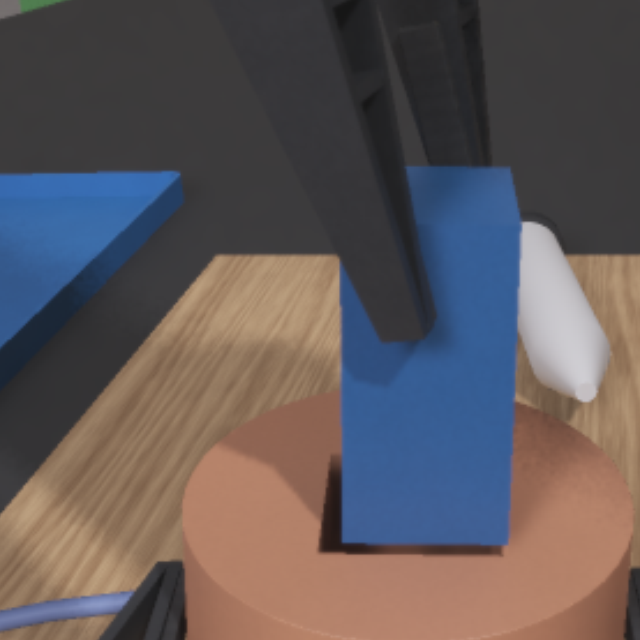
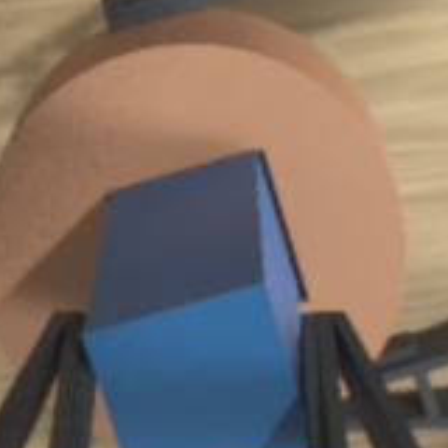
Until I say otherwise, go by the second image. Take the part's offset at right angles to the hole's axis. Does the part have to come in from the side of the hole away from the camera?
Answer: No

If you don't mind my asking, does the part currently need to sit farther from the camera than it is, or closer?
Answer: farther

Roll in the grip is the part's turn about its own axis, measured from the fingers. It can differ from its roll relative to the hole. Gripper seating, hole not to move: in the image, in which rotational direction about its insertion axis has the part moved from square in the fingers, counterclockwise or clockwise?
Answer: Counterclockwise
